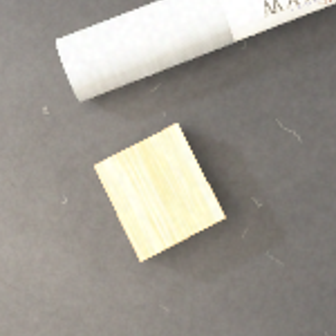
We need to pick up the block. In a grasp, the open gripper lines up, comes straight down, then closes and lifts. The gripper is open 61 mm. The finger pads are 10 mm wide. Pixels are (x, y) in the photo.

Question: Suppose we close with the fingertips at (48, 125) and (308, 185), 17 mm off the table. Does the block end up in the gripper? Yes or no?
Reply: No
